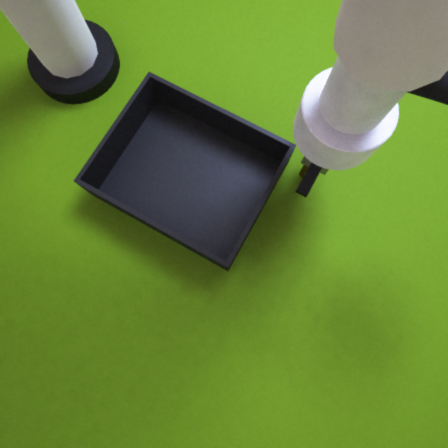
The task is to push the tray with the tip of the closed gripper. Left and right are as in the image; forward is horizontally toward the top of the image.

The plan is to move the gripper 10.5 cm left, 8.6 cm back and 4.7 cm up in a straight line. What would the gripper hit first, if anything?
The tray
